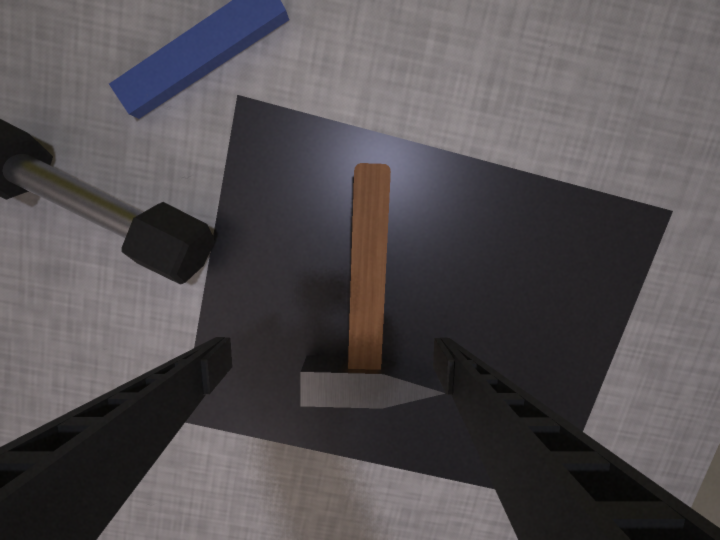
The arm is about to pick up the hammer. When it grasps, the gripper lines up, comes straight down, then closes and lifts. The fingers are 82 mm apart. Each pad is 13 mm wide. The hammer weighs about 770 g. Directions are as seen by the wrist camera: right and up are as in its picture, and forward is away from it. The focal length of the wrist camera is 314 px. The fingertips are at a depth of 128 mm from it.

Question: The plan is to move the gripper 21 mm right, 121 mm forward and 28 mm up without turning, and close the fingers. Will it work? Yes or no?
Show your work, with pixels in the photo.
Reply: Open fingertips: (320, 276) and (423, 277)
Their height above the table: 26 mm
Way in: clear.
Between the pads: nothing. They close 3 mm short of it.
Answer: No
